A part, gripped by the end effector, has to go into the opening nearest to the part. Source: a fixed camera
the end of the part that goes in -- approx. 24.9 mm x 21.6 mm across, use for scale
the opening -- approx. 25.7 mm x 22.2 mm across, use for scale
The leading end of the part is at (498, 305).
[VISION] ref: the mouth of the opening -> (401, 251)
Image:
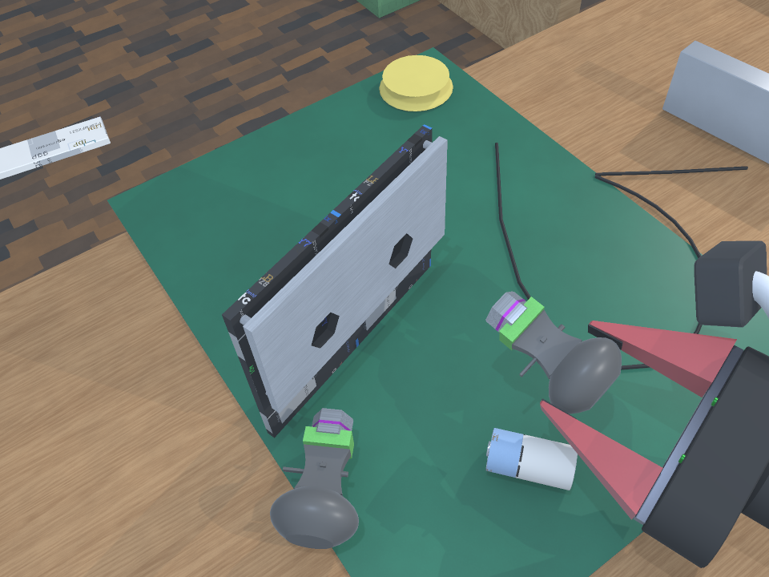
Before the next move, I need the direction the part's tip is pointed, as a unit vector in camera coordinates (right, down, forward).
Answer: [-0.71, -0.61, 0.35]
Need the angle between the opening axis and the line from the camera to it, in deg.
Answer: 66
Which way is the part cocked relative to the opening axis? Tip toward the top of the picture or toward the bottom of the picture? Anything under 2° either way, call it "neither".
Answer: Up
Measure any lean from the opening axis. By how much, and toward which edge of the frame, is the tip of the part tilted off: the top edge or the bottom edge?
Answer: 10° toward the top edge
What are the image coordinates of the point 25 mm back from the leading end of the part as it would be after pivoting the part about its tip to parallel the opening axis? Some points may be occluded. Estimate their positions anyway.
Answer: (535, 325)
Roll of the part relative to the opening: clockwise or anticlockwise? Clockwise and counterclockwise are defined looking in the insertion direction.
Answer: Anticlockwise
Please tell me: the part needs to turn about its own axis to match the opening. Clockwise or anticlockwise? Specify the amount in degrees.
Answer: 16° clockwise
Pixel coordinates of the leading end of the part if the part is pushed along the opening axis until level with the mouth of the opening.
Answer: (402, 252)
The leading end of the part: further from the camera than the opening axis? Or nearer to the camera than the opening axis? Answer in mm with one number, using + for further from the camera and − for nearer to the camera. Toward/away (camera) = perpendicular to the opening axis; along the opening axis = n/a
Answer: 3.3
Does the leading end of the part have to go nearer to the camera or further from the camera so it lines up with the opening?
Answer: Nearer
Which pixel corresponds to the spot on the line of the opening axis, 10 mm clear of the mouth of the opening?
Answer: (413, 258)
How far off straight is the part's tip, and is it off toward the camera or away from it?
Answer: 2°, toward the camera
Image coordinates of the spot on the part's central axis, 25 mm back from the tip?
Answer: (531, 332)
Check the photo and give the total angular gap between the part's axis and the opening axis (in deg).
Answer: 10
